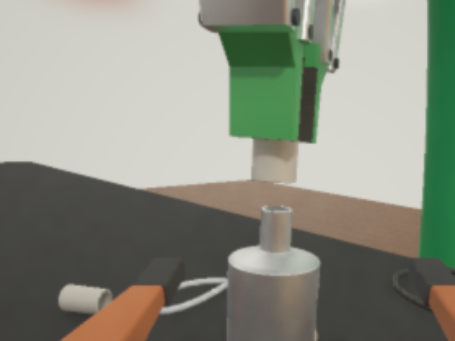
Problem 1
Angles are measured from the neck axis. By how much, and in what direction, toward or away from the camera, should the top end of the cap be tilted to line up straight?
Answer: 3° toward the camera
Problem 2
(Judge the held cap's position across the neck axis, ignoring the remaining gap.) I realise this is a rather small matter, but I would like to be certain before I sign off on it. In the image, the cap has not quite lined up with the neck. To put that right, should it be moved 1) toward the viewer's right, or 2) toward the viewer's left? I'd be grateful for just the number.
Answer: 1
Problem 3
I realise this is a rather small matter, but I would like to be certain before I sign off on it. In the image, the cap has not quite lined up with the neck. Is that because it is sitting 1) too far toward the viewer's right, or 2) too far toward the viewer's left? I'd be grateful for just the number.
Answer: 2
